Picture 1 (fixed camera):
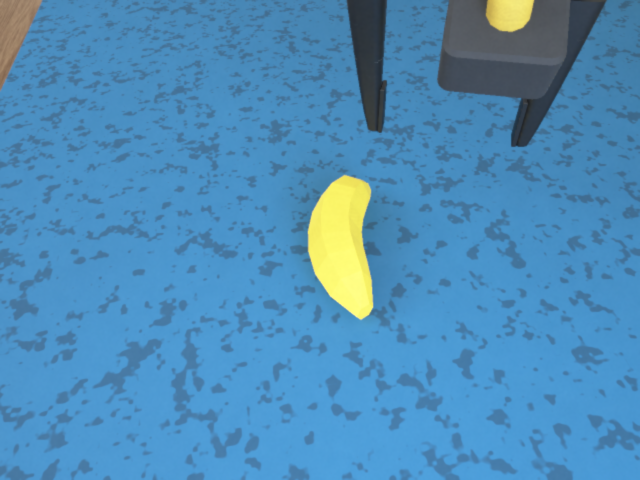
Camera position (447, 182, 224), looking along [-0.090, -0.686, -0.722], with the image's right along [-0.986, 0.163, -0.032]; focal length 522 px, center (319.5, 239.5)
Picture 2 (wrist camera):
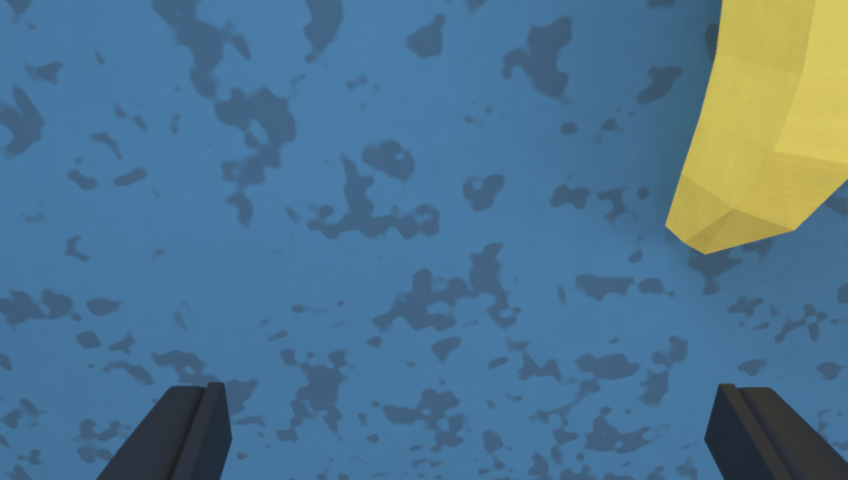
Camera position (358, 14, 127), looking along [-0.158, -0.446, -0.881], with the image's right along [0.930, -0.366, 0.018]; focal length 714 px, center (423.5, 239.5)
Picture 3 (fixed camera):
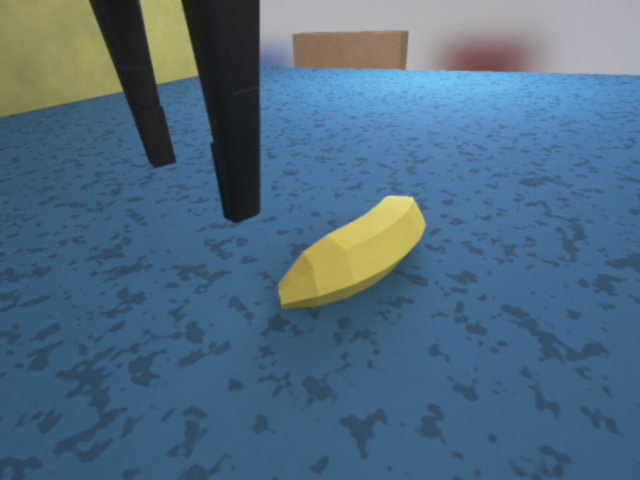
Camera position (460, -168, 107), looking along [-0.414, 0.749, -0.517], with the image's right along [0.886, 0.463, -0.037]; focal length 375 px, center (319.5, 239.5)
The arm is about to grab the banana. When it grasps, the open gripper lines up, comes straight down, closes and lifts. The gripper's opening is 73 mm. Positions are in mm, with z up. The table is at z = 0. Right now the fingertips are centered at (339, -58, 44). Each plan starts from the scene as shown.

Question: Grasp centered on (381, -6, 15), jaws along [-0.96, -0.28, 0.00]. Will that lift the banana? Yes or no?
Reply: No

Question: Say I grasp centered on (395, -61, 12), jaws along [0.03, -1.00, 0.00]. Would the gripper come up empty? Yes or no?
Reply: Yes

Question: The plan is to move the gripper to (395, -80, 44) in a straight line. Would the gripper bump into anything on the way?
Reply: No
